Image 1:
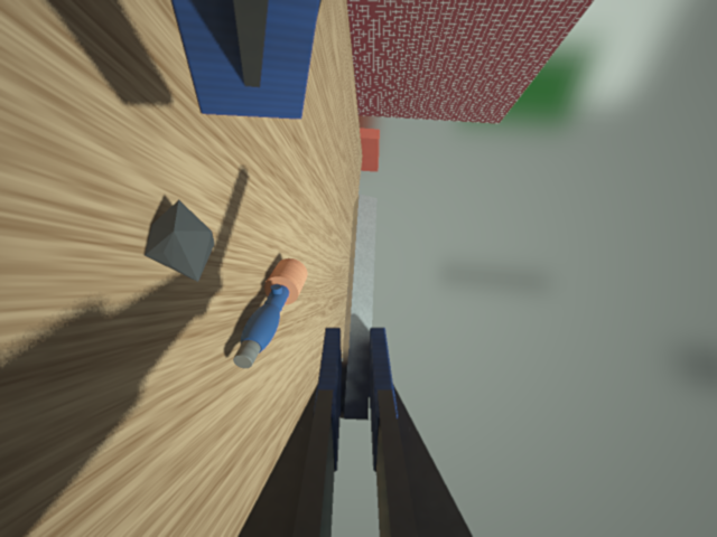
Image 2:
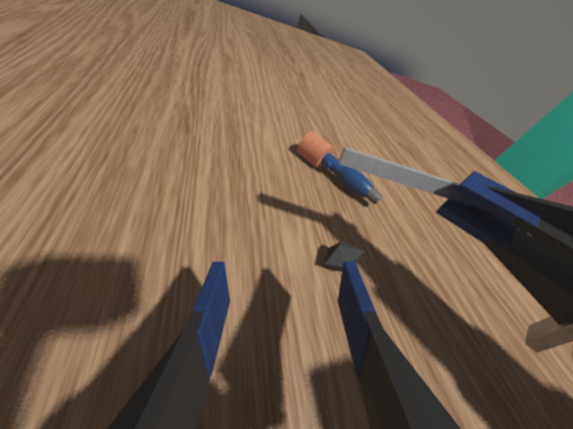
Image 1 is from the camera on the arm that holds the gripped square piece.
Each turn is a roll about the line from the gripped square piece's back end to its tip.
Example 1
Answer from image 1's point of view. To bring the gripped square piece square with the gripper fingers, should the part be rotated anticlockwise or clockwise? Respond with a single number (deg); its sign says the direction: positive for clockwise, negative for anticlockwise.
-17
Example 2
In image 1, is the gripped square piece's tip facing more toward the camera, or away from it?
away
